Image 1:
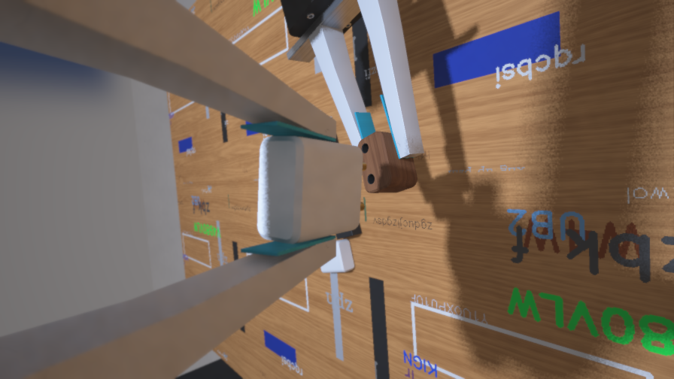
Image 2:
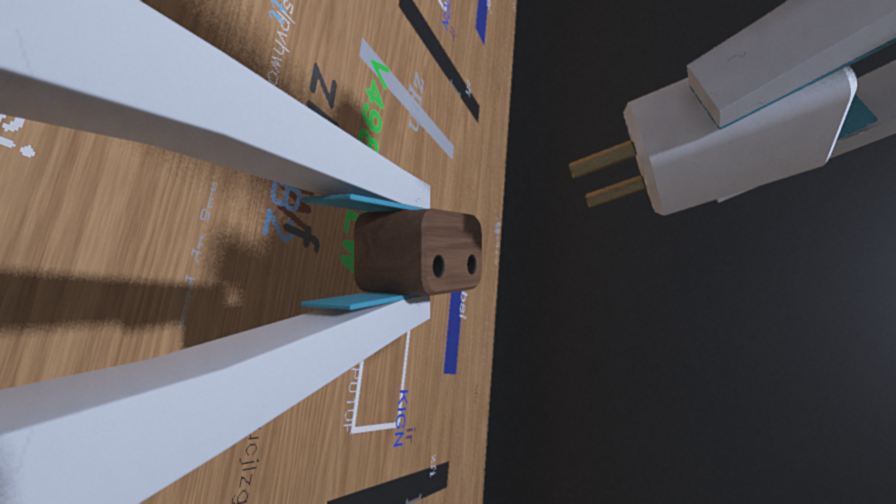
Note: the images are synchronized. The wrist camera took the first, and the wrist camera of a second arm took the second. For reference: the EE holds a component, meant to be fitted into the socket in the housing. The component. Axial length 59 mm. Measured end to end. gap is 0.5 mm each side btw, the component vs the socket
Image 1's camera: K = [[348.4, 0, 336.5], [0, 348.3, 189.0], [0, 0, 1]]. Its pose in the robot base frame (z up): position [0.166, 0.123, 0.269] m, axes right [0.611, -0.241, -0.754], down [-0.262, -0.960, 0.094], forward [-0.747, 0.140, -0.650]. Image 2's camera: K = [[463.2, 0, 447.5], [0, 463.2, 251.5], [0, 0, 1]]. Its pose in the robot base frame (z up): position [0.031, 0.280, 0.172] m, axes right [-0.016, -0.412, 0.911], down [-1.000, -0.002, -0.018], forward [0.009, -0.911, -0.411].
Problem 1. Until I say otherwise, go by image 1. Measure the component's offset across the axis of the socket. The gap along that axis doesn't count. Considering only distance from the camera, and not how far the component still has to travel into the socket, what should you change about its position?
Move it farther from the camera
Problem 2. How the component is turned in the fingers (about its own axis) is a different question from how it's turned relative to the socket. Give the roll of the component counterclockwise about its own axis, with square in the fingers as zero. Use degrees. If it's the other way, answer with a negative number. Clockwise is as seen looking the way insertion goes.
-4
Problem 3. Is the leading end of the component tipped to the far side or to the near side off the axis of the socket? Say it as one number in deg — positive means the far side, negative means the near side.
18
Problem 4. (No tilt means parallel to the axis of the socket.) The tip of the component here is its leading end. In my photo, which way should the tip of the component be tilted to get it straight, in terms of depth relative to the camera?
Toward the camera
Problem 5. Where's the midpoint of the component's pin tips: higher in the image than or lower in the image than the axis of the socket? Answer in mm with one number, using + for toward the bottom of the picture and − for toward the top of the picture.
12.2
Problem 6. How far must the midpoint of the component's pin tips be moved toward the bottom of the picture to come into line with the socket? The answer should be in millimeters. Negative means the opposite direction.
-12.2
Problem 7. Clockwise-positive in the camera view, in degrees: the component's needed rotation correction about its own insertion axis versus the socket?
-20°
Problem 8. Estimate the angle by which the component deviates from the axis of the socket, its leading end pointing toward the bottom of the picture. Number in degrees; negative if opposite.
0
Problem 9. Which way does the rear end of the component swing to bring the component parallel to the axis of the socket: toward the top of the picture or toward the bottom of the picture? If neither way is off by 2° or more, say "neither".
neither
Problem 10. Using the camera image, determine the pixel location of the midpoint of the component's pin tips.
[362, 186]
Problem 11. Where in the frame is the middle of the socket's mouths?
[367, 163]
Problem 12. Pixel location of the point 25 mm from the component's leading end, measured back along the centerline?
[332, 187]
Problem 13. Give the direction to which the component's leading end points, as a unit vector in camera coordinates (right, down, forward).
[0.55, -0.02, 0.84]
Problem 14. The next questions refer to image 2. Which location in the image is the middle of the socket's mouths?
[456, 265]
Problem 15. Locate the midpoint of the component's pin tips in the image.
[579, 187]
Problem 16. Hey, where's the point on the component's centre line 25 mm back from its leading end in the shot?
[672, 153]
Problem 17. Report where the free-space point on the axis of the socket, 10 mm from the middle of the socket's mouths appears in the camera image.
[489, 265]
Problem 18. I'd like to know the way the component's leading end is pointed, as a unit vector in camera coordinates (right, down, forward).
[-0.87, 0.30, 0.39]
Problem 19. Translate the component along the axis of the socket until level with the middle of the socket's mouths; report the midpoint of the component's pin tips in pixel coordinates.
[487, 193]
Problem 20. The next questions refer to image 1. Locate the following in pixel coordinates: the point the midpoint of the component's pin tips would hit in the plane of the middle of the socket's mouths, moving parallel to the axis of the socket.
[402, 186]
